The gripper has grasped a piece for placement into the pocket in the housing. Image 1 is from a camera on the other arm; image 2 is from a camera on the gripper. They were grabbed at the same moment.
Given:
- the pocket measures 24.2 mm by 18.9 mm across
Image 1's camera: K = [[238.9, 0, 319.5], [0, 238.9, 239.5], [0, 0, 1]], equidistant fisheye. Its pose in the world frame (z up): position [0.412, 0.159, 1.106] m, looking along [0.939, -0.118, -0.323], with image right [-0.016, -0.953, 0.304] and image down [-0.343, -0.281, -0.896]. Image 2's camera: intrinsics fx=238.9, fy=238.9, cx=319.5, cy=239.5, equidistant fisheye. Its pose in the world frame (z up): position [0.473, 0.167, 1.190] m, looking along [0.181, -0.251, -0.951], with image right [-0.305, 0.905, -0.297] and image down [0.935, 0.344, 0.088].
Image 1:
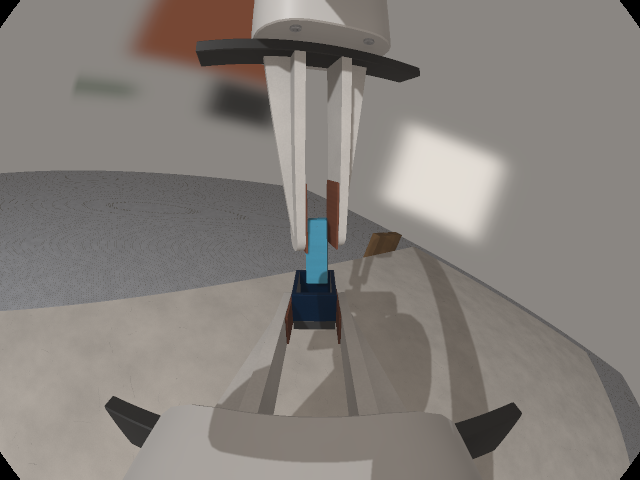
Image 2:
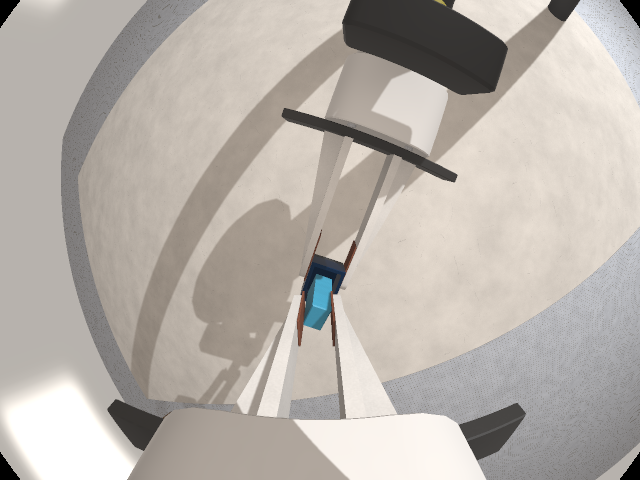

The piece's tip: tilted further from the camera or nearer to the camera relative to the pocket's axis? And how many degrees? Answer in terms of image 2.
nearer, 11 degrees
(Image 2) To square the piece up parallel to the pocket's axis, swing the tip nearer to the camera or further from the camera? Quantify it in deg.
further, 11 degrees
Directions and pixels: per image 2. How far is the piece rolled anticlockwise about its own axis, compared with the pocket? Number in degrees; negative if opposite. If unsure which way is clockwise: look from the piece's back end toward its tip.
-3
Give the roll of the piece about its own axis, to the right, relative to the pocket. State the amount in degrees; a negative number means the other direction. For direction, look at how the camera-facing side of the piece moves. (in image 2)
3
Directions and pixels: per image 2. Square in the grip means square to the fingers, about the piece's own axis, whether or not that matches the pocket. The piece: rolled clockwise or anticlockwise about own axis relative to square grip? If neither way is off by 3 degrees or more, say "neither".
clockwise
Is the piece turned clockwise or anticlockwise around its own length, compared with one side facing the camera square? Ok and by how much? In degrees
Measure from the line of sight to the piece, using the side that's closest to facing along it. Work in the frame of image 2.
clockwise, 17 degrees
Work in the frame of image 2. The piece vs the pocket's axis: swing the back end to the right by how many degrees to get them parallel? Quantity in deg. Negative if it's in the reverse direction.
2
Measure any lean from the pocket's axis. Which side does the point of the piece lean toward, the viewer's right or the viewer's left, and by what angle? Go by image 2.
The viewer's right, 2°
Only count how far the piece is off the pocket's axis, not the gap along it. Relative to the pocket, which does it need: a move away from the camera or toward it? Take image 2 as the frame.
away
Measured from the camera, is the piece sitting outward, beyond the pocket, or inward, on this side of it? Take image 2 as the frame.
Inward
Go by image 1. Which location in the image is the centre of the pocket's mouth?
x=314, y=281
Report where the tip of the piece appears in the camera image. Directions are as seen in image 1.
x=318, y=279
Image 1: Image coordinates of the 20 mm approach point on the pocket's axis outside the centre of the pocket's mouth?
x=314, y=249
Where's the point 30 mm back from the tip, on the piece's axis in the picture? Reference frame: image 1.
x=316, y=226
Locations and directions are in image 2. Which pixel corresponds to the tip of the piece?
x=319, y=285
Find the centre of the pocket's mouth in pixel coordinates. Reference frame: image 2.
x=322, y=286
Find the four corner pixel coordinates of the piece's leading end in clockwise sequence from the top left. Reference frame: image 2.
x=317, y=274, x=330, y=279, x=322, y=296, x=308, y=291
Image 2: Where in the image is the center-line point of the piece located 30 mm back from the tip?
x=316, y=313
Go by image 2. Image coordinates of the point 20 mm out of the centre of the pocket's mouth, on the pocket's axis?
x=322, y=299
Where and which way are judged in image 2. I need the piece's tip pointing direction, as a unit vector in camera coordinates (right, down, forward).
[0.05, -0.37, 0.93]
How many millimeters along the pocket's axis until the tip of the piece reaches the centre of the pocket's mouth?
1.7 mm
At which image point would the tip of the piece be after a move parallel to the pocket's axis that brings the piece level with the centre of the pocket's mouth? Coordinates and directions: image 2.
x=319, y=284
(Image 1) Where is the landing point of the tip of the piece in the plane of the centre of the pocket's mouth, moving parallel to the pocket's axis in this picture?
x=318, y=282
